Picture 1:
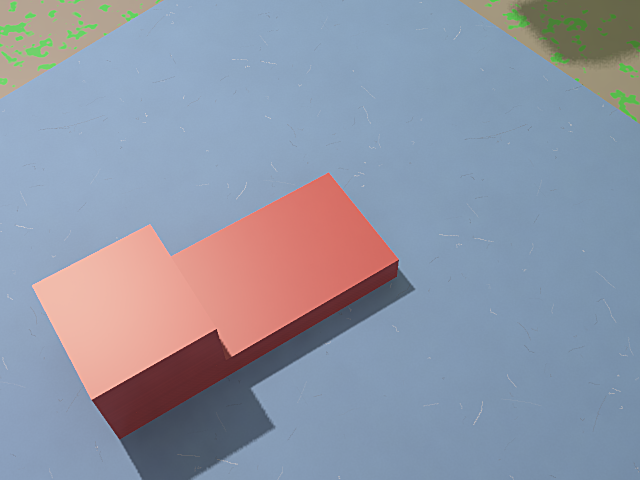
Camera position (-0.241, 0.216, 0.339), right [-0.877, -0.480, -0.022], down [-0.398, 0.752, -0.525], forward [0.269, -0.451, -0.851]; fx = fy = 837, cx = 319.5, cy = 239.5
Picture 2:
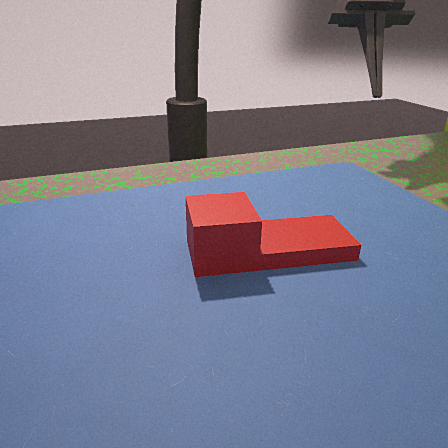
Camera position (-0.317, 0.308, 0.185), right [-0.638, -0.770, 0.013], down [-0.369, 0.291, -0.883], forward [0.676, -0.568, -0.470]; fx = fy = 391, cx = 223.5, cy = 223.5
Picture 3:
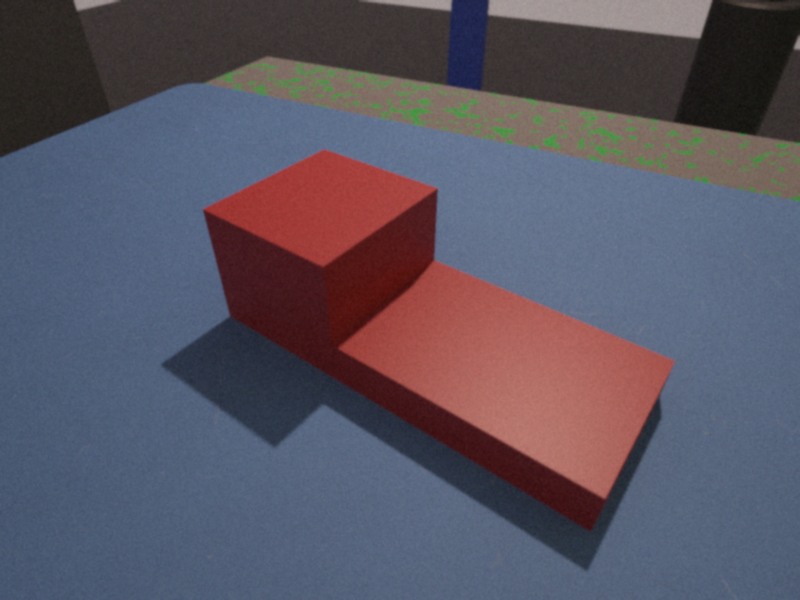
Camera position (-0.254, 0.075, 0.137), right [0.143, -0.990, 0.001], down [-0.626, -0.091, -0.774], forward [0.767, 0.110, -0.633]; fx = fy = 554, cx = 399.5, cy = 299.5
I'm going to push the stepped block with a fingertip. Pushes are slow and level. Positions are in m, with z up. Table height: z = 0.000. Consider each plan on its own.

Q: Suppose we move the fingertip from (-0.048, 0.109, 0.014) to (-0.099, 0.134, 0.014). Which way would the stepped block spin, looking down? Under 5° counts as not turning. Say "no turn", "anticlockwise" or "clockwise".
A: anticlockwise

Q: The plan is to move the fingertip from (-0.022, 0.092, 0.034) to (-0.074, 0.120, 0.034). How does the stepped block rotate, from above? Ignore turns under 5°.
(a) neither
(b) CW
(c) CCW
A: c

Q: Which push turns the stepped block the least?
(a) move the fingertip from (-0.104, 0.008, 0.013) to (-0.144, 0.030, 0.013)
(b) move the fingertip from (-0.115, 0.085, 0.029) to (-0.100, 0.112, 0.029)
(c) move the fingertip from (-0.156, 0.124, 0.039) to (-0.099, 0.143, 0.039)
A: (b)

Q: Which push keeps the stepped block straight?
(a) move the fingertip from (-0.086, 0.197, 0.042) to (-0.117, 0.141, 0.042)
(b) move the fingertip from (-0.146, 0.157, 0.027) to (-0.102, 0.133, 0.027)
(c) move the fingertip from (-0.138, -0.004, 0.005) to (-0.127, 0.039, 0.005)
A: (c)

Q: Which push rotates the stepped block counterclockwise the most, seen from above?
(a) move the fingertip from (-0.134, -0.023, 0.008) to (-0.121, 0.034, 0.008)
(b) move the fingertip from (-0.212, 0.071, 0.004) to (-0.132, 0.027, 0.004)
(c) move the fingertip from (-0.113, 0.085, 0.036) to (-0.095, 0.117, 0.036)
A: (b)
